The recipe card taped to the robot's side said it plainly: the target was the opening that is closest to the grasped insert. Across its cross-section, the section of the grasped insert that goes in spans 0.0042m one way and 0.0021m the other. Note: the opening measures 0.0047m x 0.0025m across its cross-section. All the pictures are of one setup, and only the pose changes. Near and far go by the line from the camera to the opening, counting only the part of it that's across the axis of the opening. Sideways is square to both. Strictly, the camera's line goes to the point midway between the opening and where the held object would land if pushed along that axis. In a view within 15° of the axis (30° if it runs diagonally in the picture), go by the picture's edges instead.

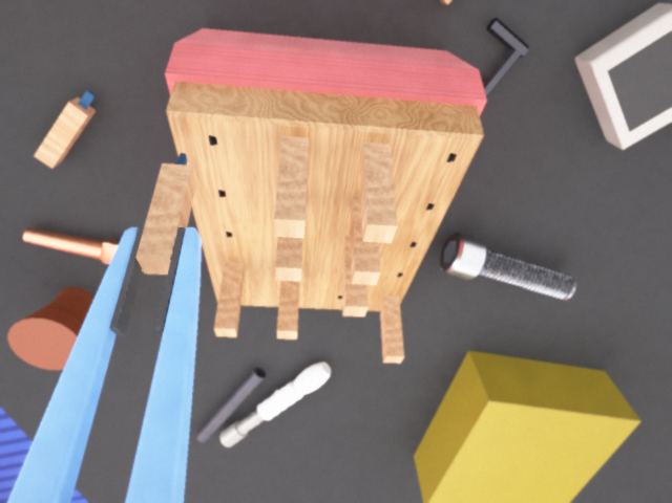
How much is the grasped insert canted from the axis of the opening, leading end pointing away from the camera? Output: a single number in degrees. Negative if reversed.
0.0

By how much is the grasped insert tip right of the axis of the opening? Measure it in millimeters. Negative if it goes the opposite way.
-8.1

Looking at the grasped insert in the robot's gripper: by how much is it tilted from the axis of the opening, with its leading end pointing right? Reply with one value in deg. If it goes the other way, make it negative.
0.0

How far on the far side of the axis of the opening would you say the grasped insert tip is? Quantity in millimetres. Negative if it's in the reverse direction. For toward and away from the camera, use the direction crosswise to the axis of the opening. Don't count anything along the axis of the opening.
+4.5

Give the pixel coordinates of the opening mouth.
[213, 140]

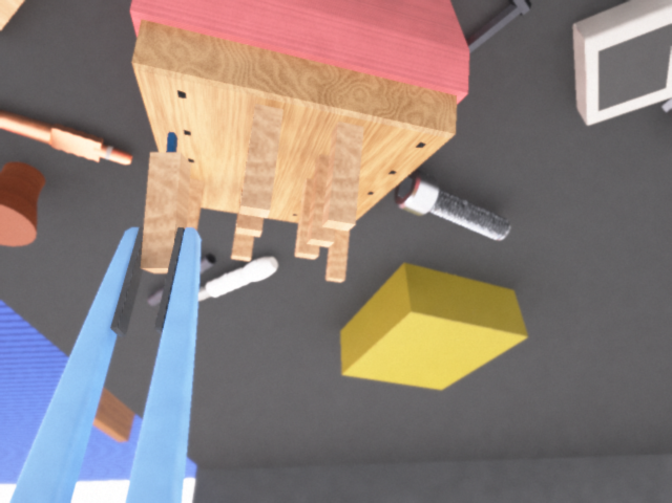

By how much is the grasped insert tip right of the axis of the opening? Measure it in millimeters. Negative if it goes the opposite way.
-0.4

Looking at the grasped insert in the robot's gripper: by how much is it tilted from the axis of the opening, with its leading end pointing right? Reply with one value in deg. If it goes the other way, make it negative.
-5.4

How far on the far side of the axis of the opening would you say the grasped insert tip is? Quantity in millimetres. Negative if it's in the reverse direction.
-1.8

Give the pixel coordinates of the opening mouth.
[182, 94]

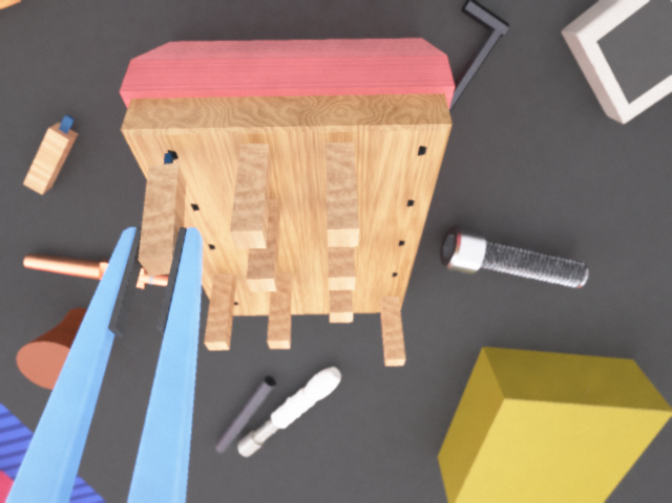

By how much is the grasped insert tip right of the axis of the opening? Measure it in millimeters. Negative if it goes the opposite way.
-1.2

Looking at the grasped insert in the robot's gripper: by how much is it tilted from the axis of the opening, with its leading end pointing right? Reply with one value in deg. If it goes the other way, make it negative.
-6.0

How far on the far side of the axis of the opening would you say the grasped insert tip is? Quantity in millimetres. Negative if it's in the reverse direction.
+0.6

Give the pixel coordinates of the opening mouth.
[173, 155]

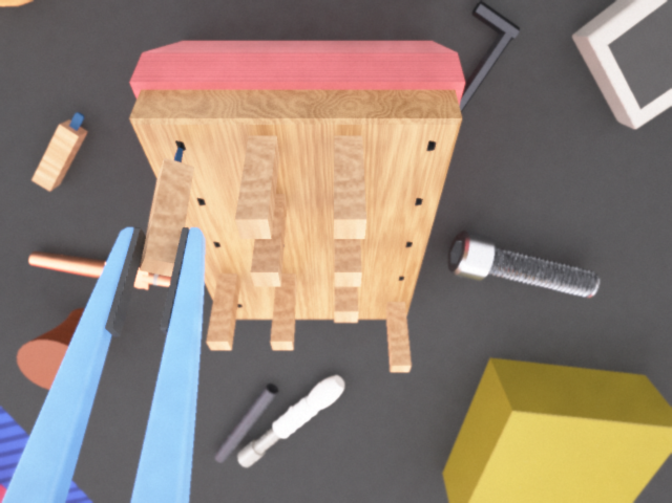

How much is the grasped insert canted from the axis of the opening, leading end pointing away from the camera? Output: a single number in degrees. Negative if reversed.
-5.6

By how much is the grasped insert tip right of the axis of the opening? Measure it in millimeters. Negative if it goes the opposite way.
0.0

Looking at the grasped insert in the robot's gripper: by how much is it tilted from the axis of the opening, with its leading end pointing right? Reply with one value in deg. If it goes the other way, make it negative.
-4.2

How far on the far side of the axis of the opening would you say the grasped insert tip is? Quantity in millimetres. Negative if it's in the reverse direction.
0.0

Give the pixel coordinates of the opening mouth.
[180, 146]

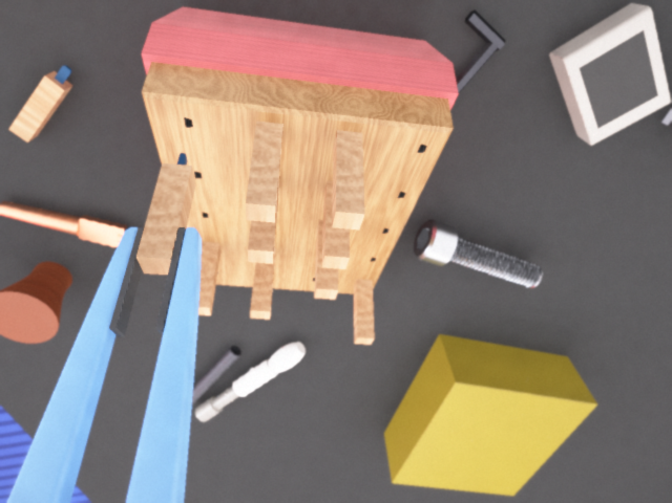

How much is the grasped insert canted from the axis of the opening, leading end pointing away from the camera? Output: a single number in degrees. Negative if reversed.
+2.4

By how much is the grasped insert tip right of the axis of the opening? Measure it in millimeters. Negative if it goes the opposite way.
+1.0

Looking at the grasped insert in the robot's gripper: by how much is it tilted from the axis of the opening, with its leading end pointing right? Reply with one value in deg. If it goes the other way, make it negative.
+0.5

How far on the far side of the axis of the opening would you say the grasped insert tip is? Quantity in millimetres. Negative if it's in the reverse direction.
+2.0

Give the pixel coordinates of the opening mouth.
[188, 123]

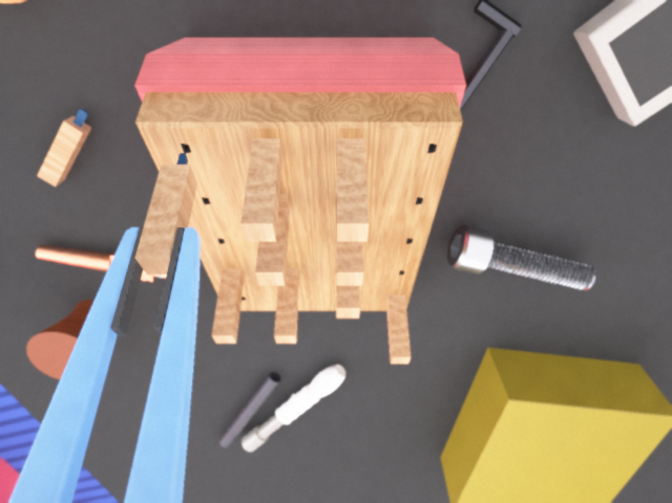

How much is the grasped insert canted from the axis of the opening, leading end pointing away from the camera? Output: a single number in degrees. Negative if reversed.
0.0

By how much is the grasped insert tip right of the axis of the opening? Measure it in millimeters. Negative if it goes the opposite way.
0.0

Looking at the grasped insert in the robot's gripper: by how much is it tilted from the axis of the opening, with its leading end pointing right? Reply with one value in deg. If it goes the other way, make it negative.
0.0

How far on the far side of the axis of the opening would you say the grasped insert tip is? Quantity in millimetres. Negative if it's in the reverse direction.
0.0

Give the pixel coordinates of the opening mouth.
[186, 148]

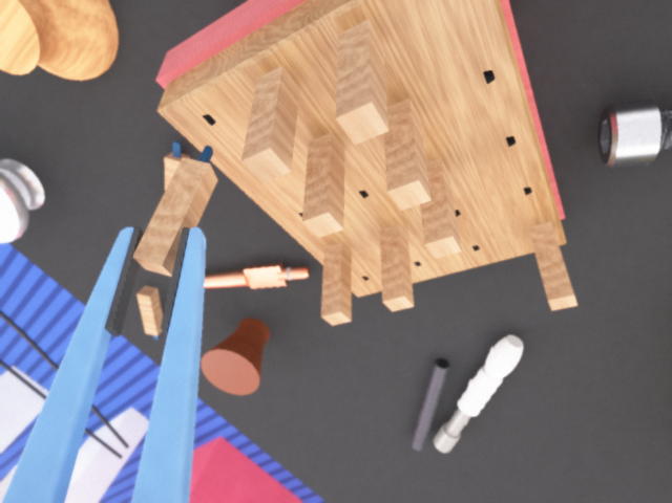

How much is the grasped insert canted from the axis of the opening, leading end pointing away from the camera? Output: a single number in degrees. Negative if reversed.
-16.4

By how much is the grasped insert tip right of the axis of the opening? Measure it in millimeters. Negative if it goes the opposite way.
+2.5

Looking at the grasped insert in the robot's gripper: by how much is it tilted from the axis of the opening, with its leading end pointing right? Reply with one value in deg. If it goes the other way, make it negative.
+9.2

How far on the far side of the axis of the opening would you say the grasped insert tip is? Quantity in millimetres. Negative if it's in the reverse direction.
+3.8

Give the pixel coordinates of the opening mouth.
[209, 119]

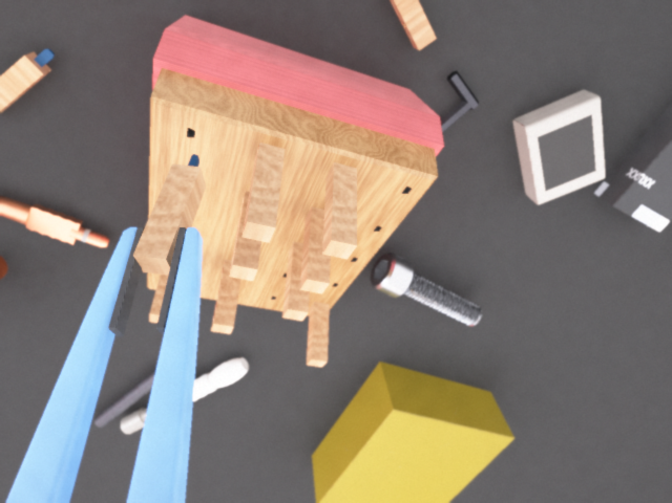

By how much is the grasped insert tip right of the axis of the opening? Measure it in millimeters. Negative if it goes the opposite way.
+3.8

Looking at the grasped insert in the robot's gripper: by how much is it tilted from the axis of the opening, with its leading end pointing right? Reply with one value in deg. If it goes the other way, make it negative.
+4.9

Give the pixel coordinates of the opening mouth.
[191, 133]
